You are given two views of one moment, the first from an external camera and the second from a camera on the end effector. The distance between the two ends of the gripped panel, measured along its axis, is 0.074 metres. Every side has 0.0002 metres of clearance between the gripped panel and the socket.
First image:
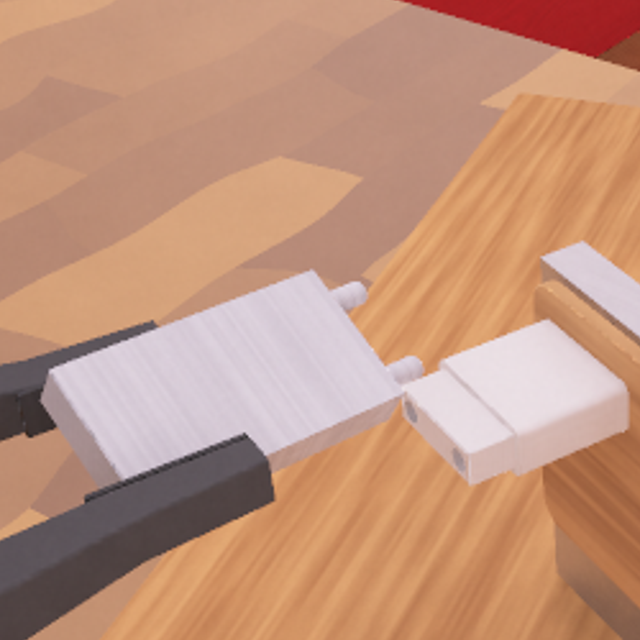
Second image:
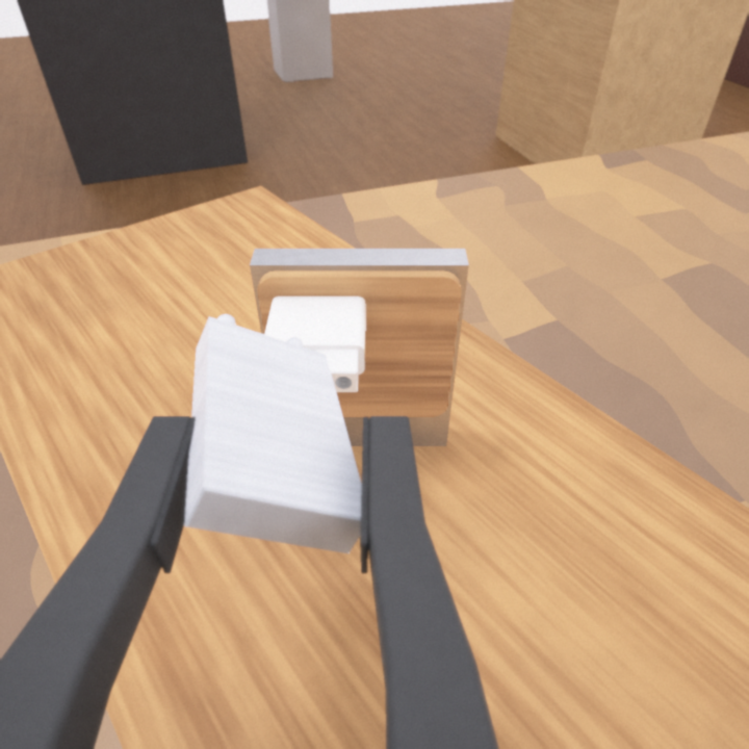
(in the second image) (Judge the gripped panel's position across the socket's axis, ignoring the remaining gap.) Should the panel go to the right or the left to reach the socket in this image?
The right
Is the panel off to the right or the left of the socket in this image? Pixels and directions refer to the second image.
The left
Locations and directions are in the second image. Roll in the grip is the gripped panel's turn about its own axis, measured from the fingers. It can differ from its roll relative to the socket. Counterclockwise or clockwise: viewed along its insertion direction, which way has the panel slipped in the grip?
It has slipped clockwise in the grip.
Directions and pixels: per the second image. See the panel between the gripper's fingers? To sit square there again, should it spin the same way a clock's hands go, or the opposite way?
It should spin the opposite way to a clock's hands, by 28°.
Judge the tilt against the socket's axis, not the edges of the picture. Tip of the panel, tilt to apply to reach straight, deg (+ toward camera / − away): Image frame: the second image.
10°
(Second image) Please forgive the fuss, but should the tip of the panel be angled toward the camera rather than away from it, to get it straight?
Yes
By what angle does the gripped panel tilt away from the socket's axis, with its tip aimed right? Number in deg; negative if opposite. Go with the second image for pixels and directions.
-10
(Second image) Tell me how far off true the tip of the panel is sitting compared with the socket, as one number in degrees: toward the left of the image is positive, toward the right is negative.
10°
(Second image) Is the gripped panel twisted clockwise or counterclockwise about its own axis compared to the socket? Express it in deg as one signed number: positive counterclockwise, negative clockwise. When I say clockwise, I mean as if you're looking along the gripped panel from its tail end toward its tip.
-29
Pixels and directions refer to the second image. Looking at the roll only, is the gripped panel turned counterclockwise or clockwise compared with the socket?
Clockwise
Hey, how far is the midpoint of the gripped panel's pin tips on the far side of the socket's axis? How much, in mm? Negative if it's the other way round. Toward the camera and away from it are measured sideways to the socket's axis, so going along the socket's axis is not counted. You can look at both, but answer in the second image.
-18.2
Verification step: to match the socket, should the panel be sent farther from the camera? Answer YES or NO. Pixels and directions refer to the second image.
YES
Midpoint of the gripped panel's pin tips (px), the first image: (388, 328)
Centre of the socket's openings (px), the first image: (434, 435)
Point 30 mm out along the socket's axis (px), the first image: (310, 486)
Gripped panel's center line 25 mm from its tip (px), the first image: (296, 367)
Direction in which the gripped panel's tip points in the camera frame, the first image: [0.72, -0.33, 0.61]
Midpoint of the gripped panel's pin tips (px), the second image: (260, 332)
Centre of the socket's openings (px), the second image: (310, 382)
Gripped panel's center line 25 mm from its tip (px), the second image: (266, 380)
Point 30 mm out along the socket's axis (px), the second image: (301, 454)
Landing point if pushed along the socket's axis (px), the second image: (261, 328)
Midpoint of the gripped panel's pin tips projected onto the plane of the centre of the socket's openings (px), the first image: (397, 325)
